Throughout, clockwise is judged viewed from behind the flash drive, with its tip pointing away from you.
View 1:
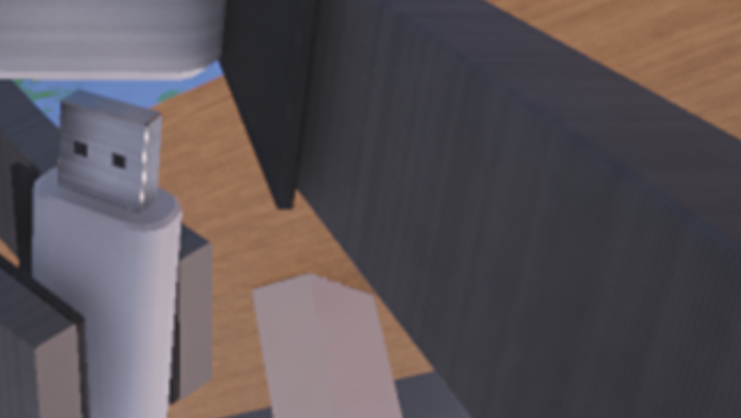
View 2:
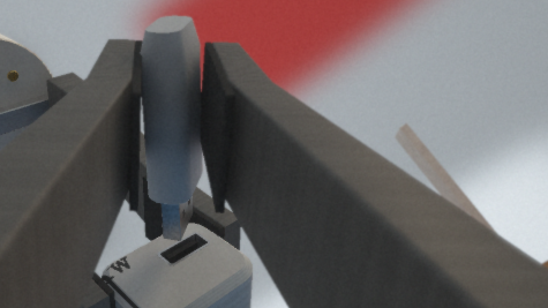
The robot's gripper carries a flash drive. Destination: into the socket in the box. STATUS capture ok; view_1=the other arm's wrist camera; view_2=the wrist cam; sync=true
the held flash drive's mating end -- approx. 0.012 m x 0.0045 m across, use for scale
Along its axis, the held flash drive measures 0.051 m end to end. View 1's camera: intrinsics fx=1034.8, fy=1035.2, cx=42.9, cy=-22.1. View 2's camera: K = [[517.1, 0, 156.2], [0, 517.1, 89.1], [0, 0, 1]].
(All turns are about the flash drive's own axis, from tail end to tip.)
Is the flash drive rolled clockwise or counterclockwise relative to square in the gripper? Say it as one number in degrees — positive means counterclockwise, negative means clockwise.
-19
